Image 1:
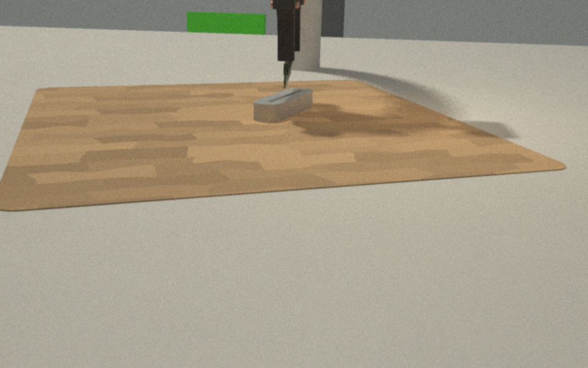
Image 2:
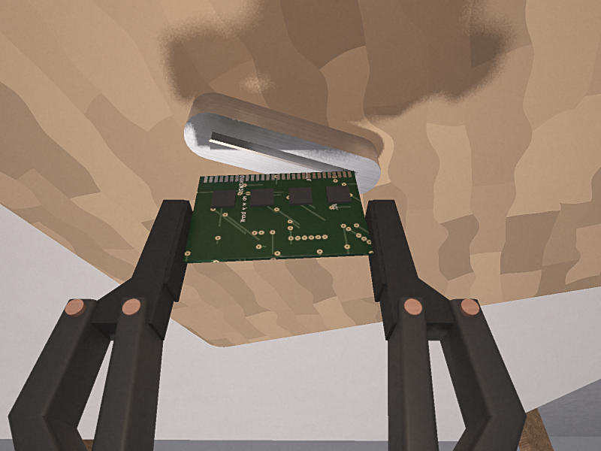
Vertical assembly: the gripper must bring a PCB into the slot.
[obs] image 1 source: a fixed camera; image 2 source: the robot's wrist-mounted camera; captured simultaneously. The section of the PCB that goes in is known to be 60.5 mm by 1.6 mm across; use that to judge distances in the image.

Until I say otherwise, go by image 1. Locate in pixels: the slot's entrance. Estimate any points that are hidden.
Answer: (285, 95)
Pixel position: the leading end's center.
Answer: (287, 80)
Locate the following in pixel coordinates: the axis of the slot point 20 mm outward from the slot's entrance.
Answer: (285, 71)
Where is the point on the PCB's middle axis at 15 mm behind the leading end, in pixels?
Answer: (288, 62)
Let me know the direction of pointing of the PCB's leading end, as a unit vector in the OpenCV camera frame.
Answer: [-0.06, 0.93, 0.36]
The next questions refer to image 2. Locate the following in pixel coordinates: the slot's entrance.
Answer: (286, 157)
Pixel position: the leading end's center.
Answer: (277, 174)
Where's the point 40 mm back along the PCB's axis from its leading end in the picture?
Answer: (279, 255)
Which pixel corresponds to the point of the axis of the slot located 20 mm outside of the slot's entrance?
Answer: (285, 191)
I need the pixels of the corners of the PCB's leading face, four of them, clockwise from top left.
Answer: (202, 175), (351, 170), (350, 173), (203, 179)
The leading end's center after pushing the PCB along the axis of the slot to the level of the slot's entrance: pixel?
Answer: (278, 155)
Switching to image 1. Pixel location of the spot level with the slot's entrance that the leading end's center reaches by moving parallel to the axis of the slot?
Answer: (287, 95)
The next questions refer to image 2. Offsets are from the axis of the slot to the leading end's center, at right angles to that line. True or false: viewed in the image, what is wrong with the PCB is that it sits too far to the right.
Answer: False
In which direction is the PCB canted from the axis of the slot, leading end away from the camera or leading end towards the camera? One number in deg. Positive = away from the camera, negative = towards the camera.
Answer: 2
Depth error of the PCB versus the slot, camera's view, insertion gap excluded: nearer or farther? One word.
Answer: nearer
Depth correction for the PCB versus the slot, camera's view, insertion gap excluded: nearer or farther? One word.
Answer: farther
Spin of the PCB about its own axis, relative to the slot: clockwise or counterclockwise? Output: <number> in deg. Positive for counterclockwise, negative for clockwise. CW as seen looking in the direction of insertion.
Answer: 20
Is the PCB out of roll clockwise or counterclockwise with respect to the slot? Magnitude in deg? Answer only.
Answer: Counterclockwise, 20°
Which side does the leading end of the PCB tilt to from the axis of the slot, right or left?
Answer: Left
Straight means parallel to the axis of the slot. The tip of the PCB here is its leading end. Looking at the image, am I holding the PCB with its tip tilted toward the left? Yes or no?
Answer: Yes
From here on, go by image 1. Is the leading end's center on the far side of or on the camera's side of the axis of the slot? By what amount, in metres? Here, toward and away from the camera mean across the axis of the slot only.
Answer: Far side, 0.0032 m
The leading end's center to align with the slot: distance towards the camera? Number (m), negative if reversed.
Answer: 0.0032
